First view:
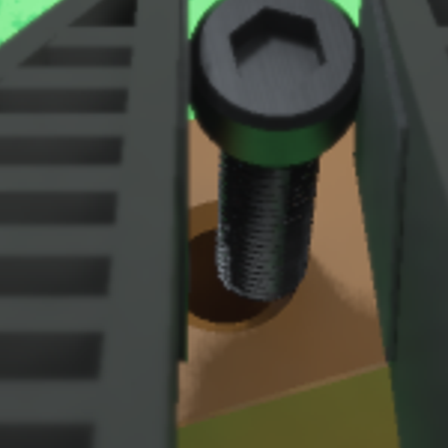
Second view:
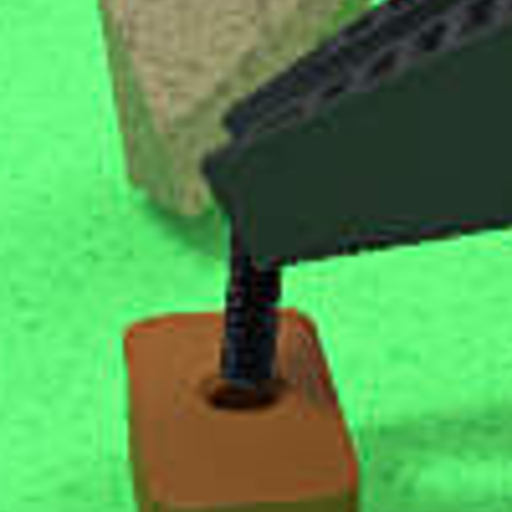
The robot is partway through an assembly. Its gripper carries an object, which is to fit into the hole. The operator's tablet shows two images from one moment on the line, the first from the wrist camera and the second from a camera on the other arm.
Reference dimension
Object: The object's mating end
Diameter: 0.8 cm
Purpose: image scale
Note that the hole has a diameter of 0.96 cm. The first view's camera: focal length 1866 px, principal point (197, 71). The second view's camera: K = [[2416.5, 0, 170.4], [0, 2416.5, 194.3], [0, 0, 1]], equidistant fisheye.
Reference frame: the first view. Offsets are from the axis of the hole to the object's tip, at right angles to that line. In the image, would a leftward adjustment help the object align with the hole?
Yes
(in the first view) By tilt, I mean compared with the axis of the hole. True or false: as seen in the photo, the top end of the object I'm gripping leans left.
False
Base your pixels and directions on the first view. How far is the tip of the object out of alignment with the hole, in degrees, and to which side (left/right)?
2 degrees, left
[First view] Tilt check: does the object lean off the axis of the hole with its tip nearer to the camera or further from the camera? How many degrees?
Further, 5°
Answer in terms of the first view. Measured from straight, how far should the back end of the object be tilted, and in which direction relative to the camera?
5°, away from the camera
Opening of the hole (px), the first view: (225, 264)
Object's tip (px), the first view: (262, 261)
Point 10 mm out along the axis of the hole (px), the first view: (221, 203)
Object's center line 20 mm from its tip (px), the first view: (270, 148)
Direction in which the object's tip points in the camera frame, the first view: [0.00, 0.52, 0.86]
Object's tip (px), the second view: (246, 375)
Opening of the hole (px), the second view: (242, 389)
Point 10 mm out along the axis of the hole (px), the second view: (241, 327)
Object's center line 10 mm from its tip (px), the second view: (251, 312)
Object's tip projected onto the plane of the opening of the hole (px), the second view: (246, 378)
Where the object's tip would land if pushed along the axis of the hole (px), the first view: (262, 264)
